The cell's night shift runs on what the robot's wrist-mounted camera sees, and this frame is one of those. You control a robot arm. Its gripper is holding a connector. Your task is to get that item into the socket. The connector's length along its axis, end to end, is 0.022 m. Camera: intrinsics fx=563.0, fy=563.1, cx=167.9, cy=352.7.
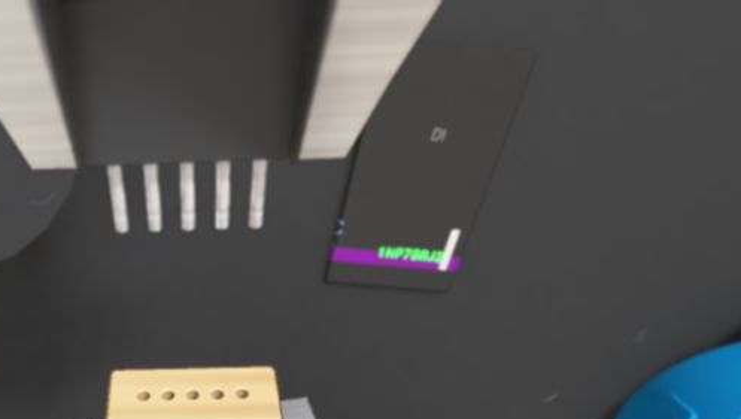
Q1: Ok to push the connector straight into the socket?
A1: Yes. It's lined up and straight, so push it straight in.

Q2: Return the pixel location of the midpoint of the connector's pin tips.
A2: (188, 226)

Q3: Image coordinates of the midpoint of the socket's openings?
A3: (192, 393)

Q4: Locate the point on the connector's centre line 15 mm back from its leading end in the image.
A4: (184, 79)

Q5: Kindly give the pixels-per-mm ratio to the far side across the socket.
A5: 5.5

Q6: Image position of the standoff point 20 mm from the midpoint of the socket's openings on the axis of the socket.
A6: (189, 286)

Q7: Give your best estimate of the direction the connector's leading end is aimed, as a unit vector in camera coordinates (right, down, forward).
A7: [0.05, 0.68, 0.74]

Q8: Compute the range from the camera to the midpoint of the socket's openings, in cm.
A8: 8.0 cm

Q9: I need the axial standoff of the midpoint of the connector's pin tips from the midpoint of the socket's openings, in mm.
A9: 28.3 mm

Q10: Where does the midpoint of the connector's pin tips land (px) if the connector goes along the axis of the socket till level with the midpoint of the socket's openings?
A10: (192, 393)
